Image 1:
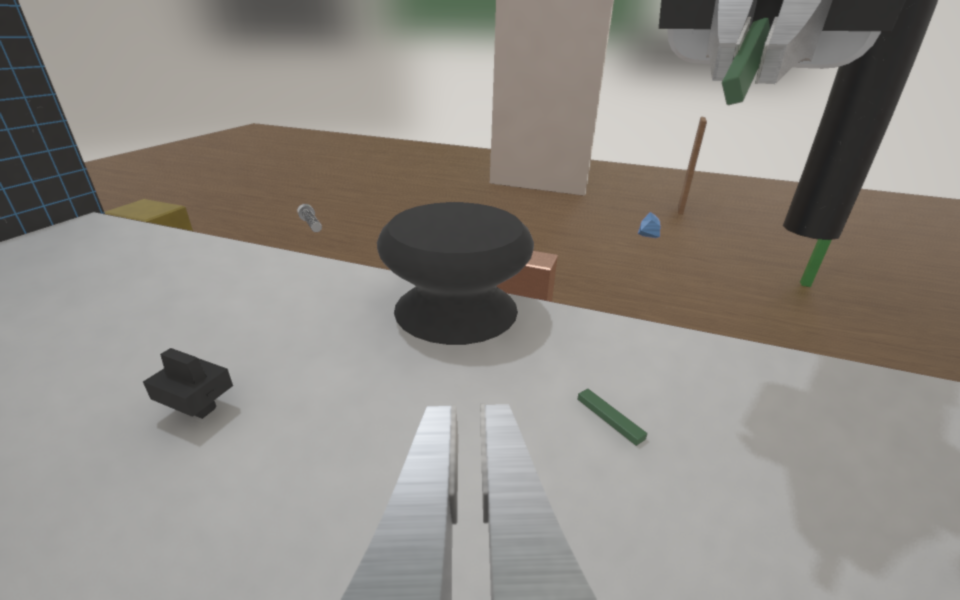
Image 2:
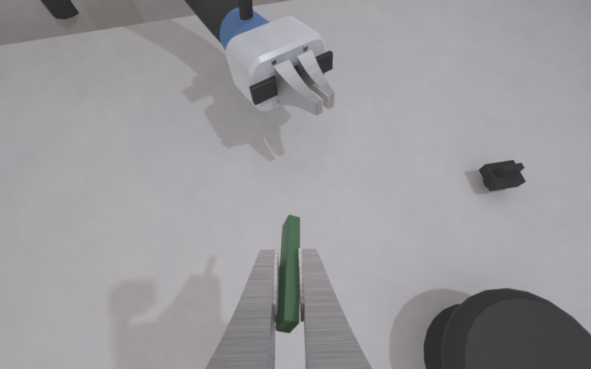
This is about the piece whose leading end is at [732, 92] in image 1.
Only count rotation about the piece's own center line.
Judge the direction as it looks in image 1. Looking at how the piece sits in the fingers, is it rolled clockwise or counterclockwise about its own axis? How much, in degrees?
counterclockwise, 22°
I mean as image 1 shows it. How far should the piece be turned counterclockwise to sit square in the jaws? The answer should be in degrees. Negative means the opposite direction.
-22
